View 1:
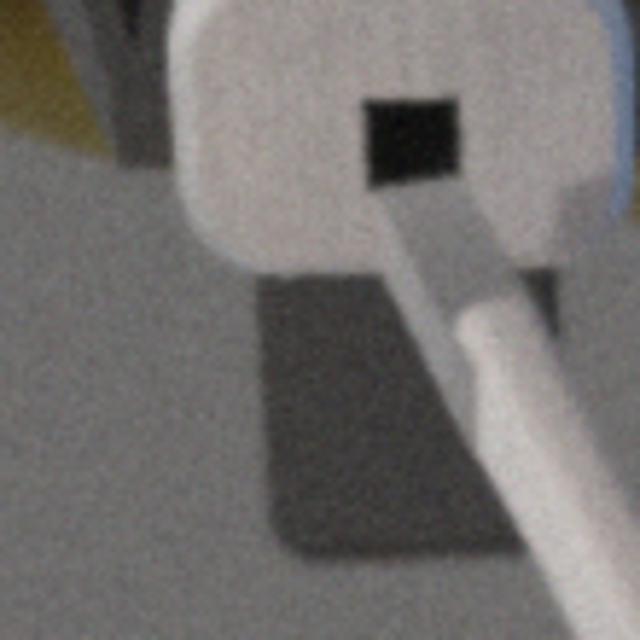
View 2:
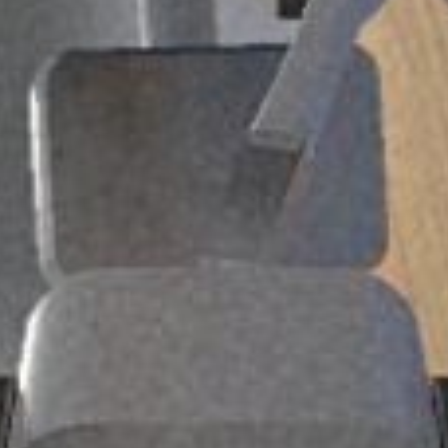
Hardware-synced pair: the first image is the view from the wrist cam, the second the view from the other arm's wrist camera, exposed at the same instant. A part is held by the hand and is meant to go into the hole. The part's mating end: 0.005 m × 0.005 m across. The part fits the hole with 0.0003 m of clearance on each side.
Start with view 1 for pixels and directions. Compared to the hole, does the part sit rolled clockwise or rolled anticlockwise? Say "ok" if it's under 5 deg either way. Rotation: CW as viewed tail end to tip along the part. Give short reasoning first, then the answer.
Across its tip, its midline runs from [375, 226] to [462, 212]
Matched to the hole, that would run from [375, 225] to [462, 213]
So it's rolled about 1° anticlockwise
Final answer: ok

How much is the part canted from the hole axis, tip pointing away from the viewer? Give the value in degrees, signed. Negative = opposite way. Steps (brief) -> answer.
Tip at [419, 219]
30 mm back along its center line: [591, 542]
If it were straight, that would be at [435, 443]
The difference has a component of 123.3 px away from the viewer
At about 19.13 px/mm, that's 123.3 / 19.13 = 6.4 mm
Its tail end leans asin(6.4 / 30) = 12° that way, so its tip points toward the viewer
Final answer: -12

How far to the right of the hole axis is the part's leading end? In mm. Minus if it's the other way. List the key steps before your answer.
Tip at [419, 219], hole at [413, 145]
Gap along the axis ≈ 12.9 mm
Pushed straight in, it lands at [413, 144]
Its miss has a component of 0.7 px to the right
Scale that way ≈ 17.06 px/mm
Offset = 0.7 / 17.06 = 0.0 mm
Final answer: 0.0

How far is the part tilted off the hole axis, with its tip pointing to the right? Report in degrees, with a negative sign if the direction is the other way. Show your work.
Tip at [419, 219]
30 mm back along its center line: [591, 542]
If it were straight, that would be at [435, 443]
The difference has a component of 151.3 px to the right
At about 21.21 px/mm, that's 151.3 / 21.21 = 7.1 mm
Its tail end leans asin(7.1 / 30) = 14° that way, so its tip points to the left
Final answer: -14
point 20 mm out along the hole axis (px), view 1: [421, 267]
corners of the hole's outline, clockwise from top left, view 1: [363, 101], [458, 98], [461, 188], [368, 191]
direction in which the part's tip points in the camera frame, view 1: [-0.37, -0.63, 0.68]
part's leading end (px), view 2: [228, 283]
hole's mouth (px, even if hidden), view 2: [228, 365]
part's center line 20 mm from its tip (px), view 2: [286, 136]
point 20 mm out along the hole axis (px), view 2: [228, 242]
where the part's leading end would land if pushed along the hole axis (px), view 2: [229, 366]

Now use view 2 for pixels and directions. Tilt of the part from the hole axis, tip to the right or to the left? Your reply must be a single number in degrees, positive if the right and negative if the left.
-14

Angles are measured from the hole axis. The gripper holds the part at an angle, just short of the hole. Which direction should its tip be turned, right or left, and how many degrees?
Right, 14 degrees
